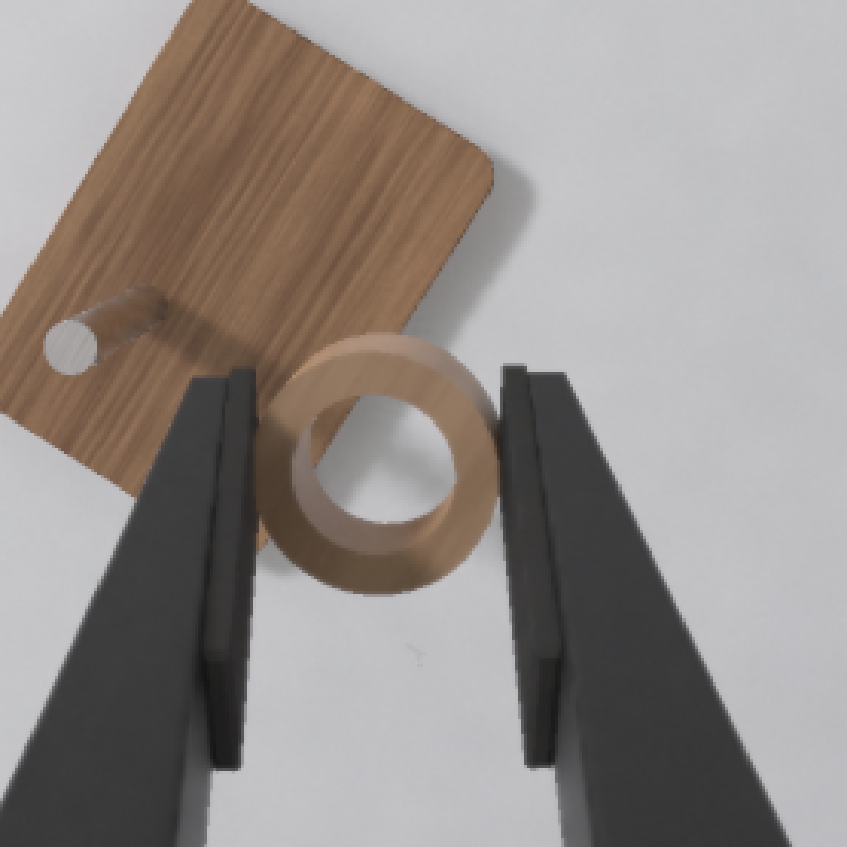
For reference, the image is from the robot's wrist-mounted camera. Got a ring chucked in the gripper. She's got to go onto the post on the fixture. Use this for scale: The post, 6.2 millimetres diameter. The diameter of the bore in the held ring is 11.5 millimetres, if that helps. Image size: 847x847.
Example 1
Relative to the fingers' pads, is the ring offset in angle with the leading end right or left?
right

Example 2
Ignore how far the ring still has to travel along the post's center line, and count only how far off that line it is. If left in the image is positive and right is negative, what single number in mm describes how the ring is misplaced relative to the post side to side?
-39.3 mm

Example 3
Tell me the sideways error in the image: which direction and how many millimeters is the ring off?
Right, 39.3 mm

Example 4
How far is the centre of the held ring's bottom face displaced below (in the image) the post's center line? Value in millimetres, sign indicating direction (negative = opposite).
-1.2

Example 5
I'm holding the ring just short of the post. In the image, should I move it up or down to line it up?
down

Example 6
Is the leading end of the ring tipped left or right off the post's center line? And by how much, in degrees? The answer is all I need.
right, 3 degrees
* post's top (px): [70, 347]
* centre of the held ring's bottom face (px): [385, 448]
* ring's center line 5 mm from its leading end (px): [377, 465]
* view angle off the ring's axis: 15 degrees
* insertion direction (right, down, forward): [0.07, -0.09, 0.99]
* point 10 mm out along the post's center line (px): [48, 359]
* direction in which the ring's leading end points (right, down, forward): [0.13, -0.14, 0.98]
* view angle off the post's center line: 16 degrees
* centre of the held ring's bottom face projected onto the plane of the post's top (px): [417, 340]
